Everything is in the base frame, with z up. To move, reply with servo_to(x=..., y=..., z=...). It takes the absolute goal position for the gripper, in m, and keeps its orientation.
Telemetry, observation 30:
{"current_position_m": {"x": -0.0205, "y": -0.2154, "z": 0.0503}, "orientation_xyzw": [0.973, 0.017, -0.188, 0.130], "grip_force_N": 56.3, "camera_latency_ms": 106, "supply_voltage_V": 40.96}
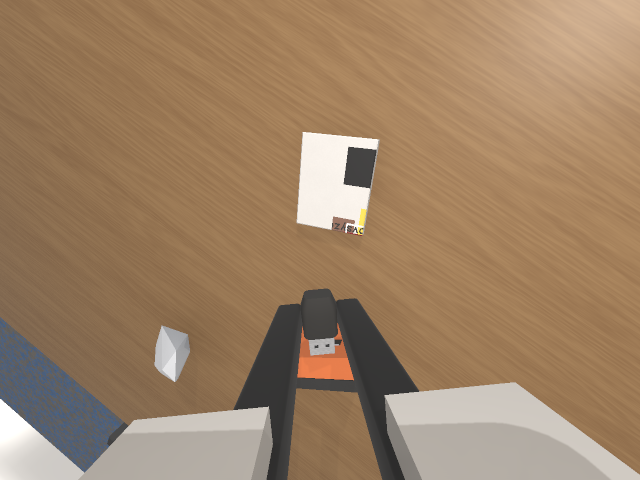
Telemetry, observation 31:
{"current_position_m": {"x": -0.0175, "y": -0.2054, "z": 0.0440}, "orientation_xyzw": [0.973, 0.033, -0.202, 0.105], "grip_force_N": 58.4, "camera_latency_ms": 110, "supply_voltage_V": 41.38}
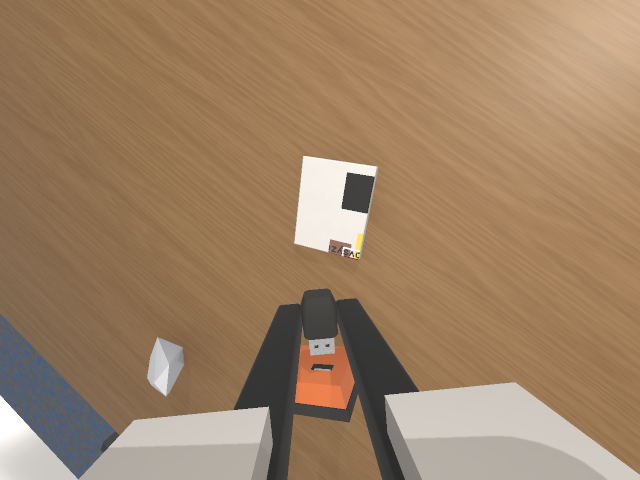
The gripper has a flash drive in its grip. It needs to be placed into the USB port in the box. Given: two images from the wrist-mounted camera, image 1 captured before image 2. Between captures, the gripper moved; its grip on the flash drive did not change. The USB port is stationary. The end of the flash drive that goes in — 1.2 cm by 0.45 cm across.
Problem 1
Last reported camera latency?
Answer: 110 ms

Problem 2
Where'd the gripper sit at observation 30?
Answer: {"x": -0.0205, "y": -0.2154, "z": 0.0503}
